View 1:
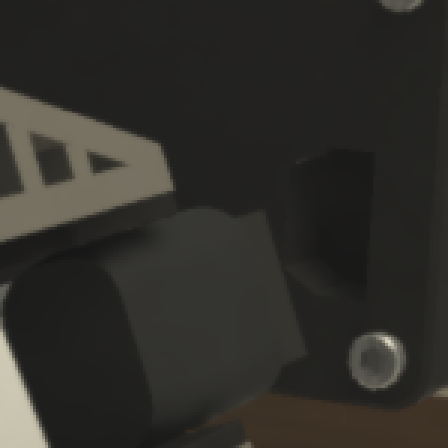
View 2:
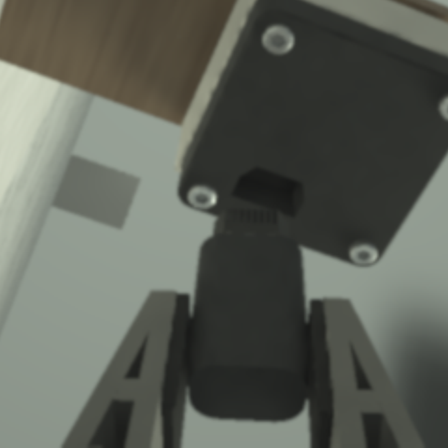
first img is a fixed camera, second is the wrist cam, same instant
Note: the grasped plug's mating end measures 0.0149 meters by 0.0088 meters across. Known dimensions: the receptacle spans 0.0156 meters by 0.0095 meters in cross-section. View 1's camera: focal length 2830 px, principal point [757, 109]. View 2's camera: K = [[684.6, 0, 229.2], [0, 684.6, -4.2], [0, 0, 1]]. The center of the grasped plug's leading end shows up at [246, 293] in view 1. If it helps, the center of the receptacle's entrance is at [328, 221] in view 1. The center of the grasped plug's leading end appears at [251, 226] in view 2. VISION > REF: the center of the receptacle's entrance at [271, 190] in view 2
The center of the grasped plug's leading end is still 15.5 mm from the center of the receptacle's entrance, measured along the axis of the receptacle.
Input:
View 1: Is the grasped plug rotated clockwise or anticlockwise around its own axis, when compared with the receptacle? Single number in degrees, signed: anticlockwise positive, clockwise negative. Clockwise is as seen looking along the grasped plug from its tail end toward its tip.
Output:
21.6

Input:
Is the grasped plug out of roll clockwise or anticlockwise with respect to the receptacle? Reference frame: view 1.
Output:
anticlockwise

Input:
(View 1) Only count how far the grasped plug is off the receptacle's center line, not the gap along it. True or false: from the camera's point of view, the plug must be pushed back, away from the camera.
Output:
False

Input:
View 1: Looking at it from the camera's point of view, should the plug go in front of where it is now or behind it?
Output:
front

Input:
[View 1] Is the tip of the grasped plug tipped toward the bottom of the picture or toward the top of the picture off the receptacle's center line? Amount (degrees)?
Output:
0.8° up

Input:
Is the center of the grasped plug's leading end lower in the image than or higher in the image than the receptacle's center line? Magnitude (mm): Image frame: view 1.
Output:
4.1 mm lower

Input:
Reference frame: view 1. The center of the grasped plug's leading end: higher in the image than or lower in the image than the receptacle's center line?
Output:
lower
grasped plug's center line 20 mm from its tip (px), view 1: [157, 328]
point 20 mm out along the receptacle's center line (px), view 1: [245, 249]
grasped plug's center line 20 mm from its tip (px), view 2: [249, 308]
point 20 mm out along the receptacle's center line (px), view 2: [273, 256]
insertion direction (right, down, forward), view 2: [0.03, -0.38, 0.93]
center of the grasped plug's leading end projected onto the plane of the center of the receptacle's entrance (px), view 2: [251, 177]
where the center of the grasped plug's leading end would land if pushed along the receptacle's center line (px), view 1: [310, 269]
